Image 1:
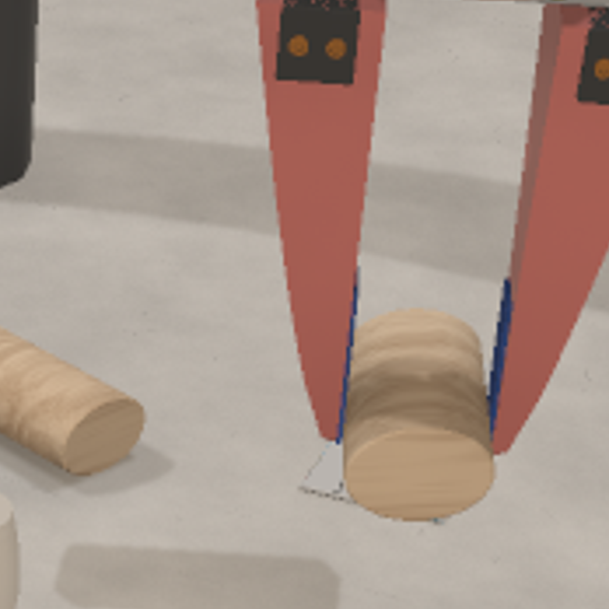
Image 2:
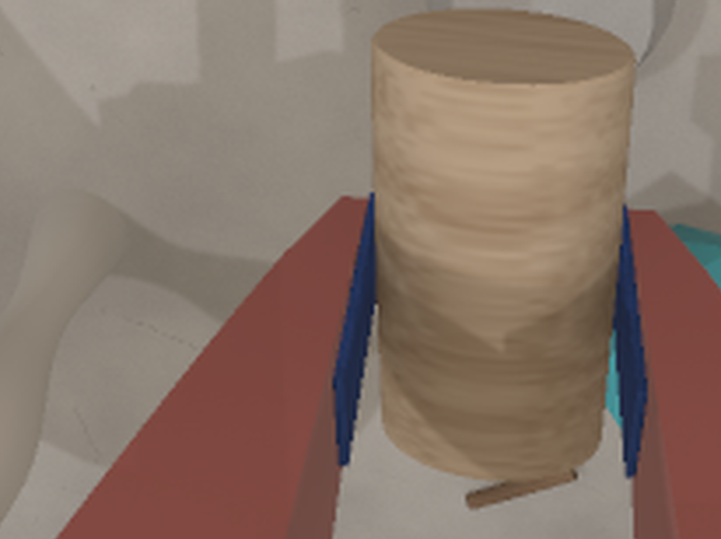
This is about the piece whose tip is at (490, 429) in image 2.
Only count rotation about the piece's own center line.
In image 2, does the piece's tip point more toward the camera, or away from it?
away
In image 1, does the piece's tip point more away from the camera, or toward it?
toward
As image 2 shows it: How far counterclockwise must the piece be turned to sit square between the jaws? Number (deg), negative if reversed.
9
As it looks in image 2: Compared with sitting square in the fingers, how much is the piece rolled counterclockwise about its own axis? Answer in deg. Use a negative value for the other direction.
-9
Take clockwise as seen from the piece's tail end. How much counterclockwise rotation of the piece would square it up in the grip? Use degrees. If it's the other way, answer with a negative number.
9
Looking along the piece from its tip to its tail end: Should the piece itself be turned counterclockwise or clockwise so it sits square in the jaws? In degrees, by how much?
clockwise, 9 degrees
